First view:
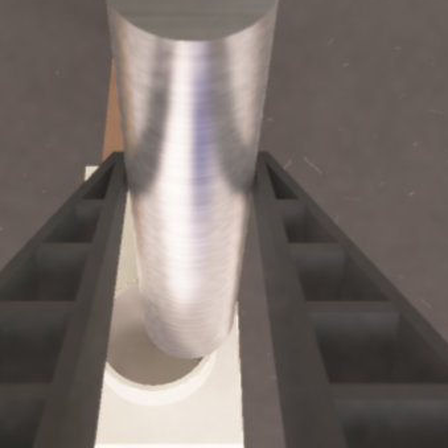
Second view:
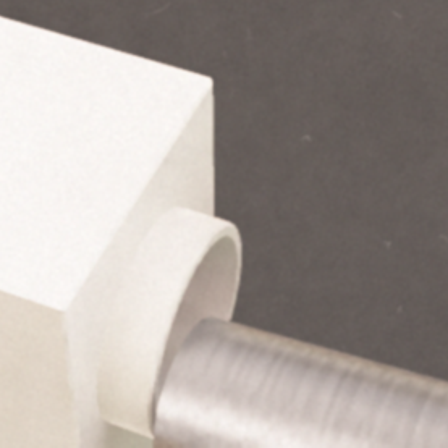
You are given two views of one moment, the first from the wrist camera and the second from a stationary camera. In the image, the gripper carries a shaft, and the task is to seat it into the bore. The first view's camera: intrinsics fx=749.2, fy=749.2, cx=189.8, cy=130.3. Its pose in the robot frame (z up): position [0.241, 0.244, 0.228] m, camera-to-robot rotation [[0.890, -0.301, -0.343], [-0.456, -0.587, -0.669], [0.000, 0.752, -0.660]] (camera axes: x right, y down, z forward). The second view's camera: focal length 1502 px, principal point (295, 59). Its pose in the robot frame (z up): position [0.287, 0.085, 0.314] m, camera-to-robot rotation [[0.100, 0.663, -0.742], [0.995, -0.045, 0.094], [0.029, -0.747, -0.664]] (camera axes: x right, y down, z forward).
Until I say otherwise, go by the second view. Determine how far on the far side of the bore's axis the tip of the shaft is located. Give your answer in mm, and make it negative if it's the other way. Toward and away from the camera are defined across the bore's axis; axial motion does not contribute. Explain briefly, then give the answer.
The second view: leading end at (190, 398), bore at (198, 331)
The first view: leading end at (188, 313), bore at (154, 331)
Let g be the gap along the axis, d the offset away from the second view's camera, and s the offset downward in the second view
s ≈ 9.2 mm
In the second view it looks 1.9 mm out along the axis: 0.96 g + 0.26 d - 0.01 s = 1.9
In the first view it looks 3.5 mm out along the axis: 0.44 g + 0.79 d + 0.42 s = 3.5
Solving: g = 2.6 mm, d = -1.9 mm
=> -1.9

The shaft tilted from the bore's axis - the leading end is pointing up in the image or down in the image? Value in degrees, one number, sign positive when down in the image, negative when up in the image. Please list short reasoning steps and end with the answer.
Leading end at (190, 398)
20 mm back along its center line: (322, 437)
If it were straight, that would be at (322, 444)
The difference has a component of 6.9 px up in the image
At about 7.47 px/mm, that's 6.9 / 7.47 = 0.9 mm
Its tail end leans asin(0.9 / 20) = 3° that way, so its leading end points down in the image
=> 3

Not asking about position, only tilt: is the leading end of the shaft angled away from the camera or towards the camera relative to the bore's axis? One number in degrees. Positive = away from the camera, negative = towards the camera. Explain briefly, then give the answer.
Leading end at (190, 398)
20 mm back along its center line: (322, 437)
If it were straight, that would be at (322, 444)
The difference has a component of 1.9 px towards the camera
At about 1.22 px/mm, that's 1.9 / 1.22 = 1.6 mm
Its tail end leans asin(1.6 / 20) = 5° that way, so its leading end points away from the camera
=> 5

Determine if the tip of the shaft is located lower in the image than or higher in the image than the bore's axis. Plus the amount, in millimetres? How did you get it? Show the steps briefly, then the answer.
Leading end at (190, 398), bore at (198, 331)
Gap along the axis ≈ 2.6 mm
Pushed straight in, it lands at (173, 392)
Its miss has a component of 65.7 px down in the image
Scale that way ≈ 7.16 px/mm
Offset = 65.7 / 7.16 = 9.2 mm
=> 9.2 mm lower
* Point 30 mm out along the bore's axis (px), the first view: (150, 270)
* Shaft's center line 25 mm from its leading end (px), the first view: (189, 271)
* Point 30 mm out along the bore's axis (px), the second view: (395, 397)
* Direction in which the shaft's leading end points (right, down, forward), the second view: [-0.93, -0.20, 0.32]
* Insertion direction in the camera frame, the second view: [-0.93, -0.26, 0.25]
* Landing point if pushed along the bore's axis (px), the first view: (188, 318)

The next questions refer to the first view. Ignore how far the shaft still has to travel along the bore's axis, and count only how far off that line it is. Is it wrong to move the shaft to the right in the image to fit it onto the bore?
Yes
